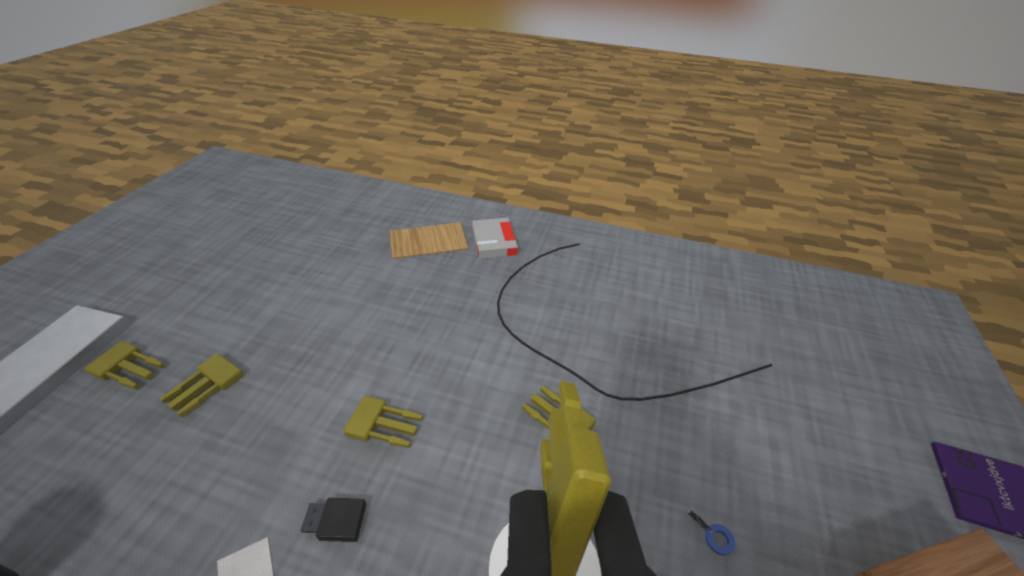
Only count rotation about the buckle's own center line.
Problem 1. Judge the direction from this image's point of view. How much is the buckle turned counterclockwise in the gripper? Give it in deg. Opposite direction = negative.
-14.6
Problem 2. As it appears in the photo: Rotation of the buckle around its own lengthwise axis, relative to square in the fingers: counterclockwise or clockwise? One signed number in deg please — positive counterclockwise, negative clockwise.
-14.6
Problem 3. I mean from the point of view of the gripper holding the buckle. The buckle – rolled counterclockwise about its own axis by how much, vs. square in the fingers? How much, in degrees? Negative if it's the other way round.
-14.6
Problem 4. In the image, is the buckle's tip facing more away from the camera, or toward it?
Away
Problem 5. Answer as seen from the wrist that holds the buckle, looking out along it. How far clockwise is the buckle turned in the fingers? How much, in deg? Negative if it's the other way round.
14.6
